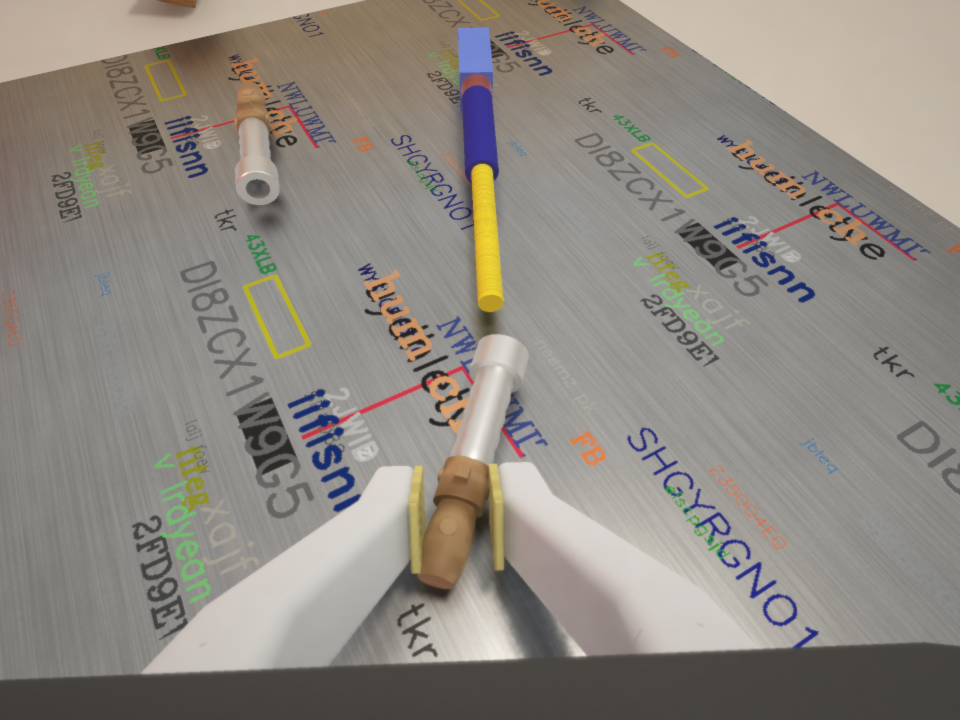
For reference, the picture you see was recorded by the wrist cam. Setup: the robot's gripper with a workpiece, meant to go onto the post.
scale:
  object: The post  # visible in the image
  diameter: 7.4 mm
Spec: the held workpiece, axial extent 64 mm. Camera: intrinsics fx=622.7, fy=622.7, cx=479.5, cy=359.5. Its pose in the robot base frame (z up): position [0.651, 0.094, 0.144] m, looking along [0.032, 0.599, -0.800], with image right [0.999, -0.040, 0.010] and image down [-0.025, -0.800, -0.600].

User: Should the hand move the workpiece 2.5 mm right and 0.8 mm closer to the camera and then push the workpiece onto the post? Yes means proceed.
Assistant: No. That move goes the wrong way. Swing the workpiece's tail end 16° right, pivoting on its leading end. Move the workpiece 2.5 mm left and 0.8 mm closer to the camera. Then slide it straight on.
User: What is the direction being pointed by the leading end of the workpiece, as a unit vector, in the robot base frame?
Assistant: [0.28, 0.96, 0.01]
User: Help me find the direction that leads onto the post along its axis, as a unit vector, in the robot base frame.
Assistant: [0.00, 1.00, 0.00]
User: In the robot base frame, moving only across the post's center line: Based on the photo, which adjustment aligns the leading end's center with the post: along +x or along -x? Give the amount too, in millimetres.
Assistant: -x, 2.6 mm
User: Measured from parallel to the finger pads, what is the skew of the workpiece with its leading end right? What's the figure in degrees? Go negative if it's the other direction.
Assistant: 17
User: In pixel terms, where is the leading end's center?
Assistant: (503, 350)
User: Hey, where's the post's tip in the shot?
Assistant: (490, 303)
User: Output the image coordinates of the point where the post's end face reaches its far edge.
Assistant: (491, 311)
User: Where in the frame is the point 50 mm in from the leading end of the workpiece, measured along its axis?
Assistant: (453, 520)
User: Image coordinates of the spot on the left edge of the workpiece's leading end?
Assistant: (478, 346)
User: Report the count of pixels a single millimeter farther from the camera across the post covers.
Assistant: 2.3
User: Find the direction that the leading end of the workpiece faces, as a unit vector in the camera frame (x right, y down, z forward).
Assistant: [0.25, -0.78, 0.58]
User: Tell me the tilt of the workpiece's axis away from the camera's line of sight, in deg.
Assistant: 53°
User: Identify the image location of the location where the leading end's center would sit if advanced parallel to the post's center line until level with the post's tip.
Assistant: (499, 304)
